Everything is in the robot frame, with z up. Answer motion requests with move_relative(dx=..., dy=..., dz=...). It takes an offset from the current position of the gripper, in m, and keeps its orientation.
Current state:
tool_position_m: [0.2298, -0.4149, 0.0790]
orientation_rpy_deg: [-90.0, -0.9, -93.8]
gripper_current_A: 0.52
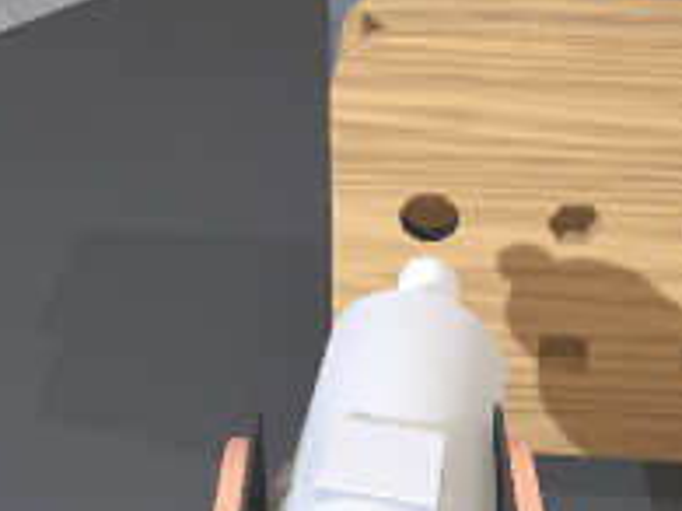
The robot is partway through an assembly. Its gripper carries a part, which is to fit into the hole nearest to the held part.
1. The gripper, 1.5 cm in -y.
move_relative(dx=0.0000, dy=-0.0150, dz=0.0000)
